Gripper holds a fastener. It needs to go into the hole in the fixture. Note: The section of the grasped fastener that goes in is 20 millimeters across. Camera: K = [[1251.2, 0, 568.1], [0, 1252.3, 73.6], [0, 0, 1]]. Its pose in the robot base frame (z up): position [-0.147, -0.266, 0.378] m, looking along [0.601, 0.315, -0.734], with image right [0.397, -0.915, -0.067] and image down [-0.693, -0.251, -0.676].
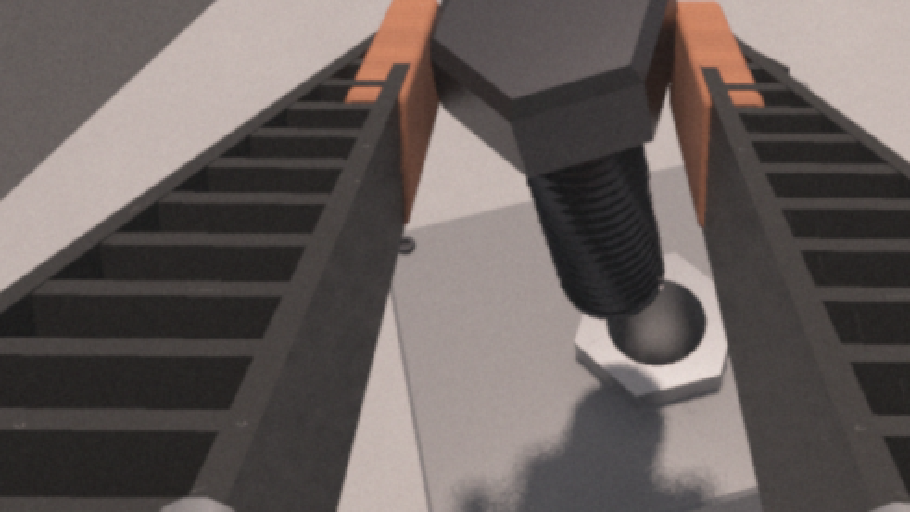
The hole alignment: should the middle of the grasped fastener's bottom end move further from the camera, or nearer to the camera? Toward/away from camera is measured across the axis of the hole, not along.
further

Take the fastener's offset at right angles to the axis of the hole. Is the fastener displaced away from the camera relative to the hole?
No

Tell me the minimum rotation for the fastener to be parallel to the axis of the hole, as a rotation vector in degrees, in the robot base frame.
[1, 7, 0]

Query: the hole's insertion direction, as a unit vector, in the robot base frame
[0.00, 0.00, -1.00]

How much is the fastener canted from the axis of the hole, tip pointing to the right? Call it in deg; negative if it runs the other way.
+4

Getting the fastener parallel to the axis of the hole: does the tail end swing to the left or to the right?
right

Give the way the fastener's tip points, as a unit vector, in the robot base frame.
[0.13, -0.03, -0.99]

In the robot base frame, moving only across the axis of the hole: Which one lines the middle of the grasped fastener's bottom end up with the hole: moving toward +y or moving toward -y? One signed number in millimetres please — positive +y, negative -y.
-2.6

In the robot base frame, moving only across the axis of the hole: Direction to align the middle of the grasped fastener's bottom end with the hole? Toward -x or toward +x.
+x

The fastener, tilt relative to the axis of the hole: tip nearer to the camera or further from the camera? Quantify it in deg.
6 degrees further

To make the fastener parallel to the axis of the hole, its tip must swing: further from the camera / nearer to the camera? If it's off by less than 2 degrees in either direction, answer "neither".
nearer

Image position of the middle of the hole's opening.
(656, 321)

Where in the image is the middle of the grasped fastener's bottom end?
(612, 273)

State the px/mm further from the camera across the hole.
4.1

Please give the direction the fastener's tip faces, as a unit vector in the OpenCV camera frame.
[0.14, 0.59, 0.80]

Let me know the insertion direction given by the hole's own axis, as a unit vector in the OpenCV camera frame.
[0.07, 0.68, 0.73]

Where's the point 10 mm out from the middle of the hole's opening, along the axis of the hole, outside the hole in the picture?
(655, 295)

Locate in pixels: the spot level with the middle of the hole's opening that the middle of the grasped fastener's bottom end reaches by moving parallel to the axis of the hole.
(620, 373)

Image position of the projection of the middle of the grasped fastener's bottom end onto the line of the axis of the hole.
(653, 219)

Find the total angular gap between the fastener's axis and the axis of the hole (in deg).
8
